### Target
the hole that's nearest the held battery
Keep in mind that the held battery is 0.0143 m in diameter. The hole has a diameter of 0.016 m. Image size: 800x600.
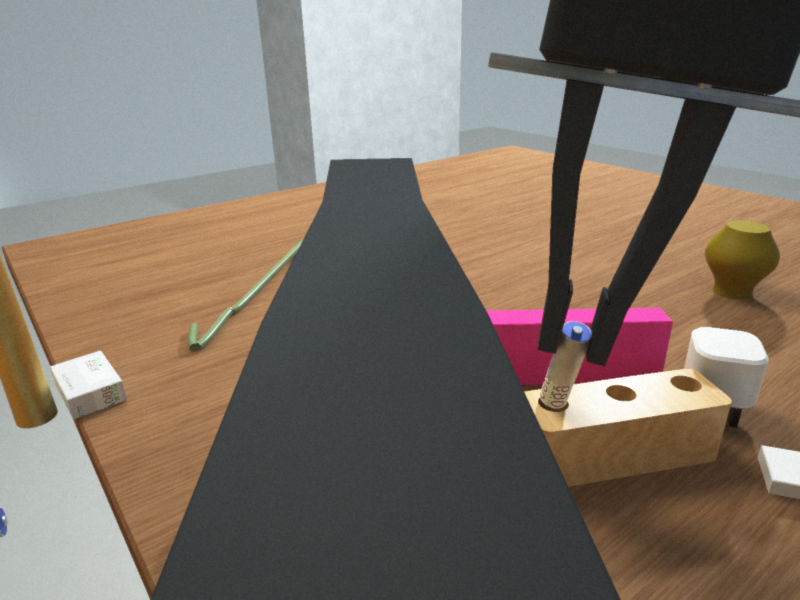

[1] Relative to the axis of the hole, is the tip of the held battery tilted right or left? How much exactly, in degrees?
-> 9 degrees left
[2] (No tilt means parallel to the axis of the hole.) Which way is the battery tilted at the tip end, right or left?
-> Left
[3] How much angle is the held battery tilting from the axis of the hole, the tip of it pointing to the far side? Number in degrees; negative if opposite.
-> 14
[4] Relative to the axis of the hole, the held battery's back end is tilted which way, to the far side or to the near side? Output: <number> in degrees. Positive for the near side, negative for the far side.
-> 14
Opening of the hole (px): [553, 402]
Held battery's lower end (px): [553, 398]
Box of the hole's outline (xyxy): [537, 394, 568, 412]
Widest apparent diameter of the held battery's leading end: 28 px
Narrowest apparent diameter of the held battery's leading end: 20 px
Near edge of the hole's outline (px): [552, 411]
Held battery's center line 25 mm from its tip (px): [564, 366]
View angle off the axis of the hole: 55 degrees
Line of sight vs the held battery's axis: 42 degrees
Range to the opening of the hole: 32.7 cm
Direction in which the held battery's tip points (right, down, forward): [-0.05, 0.74, 0.67]
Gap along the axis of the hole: 0.2 cm
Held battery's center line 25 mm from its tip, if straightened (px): [557, 357]
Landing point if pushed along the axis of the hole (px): [552, 401]
